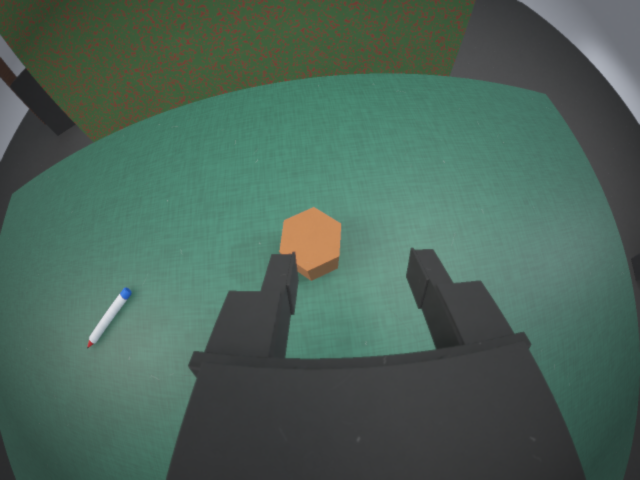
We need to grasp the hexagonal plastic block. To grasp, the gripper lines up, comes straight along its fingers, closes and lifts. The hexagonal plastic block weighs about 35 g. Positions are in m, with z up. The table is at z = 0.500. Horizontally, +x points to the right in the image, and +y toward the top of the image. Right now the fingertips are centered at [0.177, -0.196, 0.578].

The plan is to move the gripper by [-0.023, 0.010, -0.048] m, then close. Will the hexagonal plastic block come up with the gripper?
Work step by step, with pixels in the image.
Open fingertips: [270, 268] and [348, 266]
Their height above the table: 0.030 m
Way in: clear.
The fingers overlap it by 0.003 m from their tips.
They meet a corner or a slope.
That's too steep for friction to hold.
Answer: No.
